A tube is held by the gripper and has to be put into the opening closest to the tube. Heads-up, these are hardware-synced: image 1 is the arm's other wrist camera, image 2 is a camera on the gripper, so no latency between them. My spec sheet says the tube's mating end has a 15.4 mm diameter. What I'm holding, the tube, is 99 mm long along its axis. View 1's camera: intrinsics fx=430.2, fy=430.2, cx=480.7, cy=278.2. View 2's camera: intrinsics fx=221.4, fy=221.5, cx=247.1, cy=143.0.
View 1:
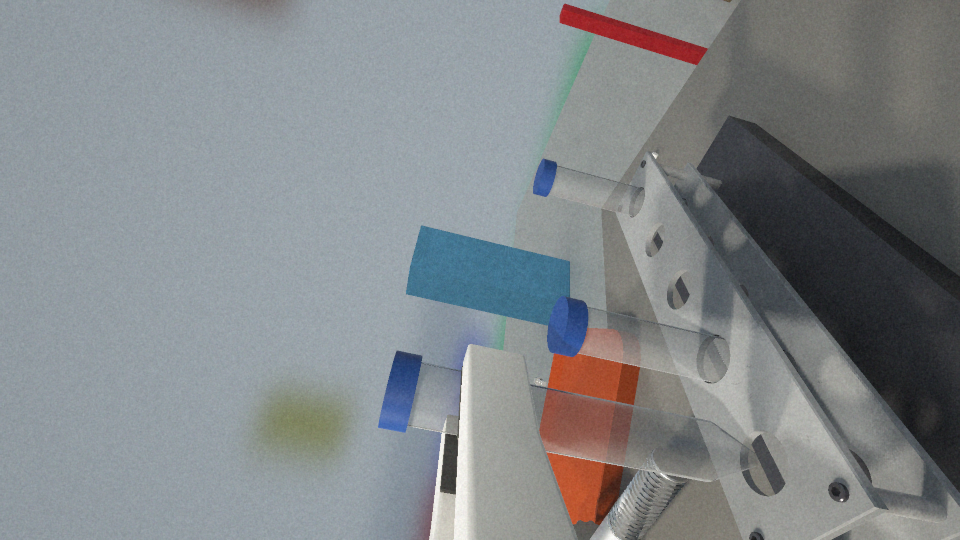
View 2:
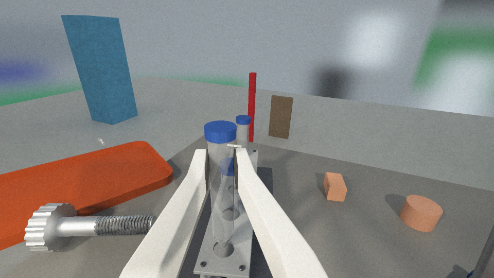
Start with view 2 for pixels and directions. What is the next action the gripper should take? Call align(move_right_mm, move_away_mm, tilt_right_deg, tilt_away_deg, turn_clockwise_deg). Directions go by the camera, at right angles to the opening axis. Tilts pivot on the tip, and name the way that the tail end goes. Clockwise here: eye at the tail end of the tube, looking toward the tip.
align(0.0, -0.4, 0, 0, 0)
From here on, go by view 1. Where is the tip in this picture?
(752, 459)
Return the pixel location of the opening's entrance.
(762, 462)
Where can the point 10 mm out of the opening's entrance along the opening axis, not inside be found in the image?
(729, 455)
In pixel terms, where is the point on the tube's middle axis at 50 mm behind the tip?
(577, 425)
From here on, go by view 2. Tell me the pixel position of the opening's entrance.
(223, 248)
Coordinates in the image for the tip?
(223, 245)
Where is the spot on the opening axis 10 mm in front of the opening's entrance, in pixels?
(223, 239)
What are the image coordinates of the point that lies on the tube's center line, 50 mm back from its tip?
(222, 193)
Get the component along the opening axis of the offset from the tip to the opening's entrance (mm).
2.6 mm
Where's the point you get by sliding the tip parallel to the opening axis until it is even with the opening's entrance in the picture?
(223, 247)
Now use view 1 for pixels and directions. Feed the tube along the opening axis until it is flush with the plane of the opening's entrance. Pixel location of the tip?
(761, 461)
